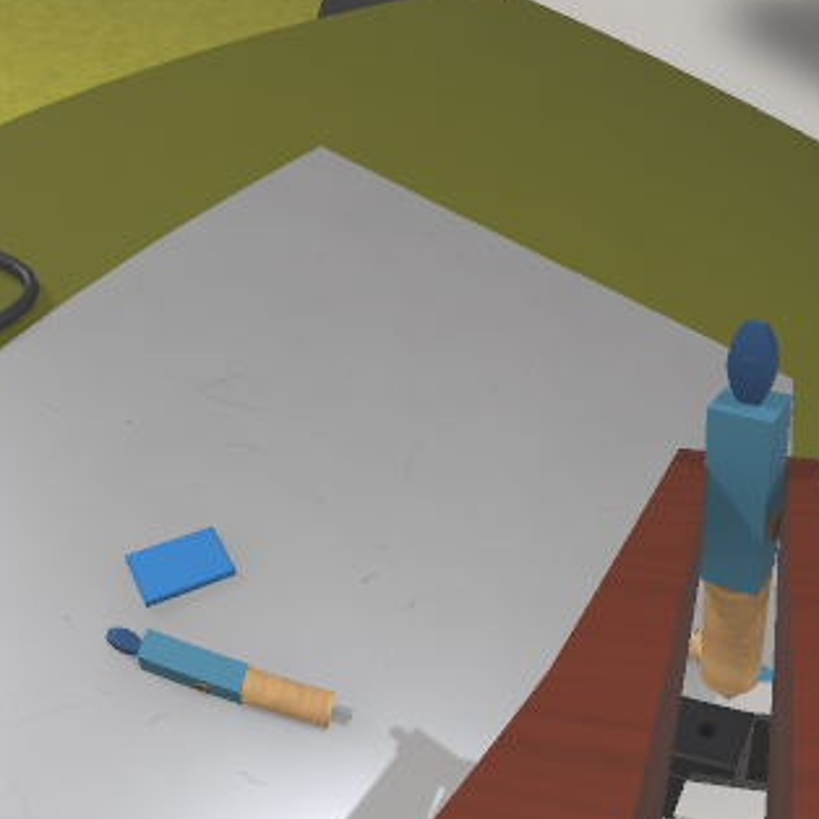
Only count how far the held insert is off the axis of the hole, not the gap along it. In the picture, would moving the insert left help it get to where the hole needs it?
Yes

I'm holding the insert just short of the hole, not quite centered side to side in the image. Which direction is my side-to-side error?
Rightward.

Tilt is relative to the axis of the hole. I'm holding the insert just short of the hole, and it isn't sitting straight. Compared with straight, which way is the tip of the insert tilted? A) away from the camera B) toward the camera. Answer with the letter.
A
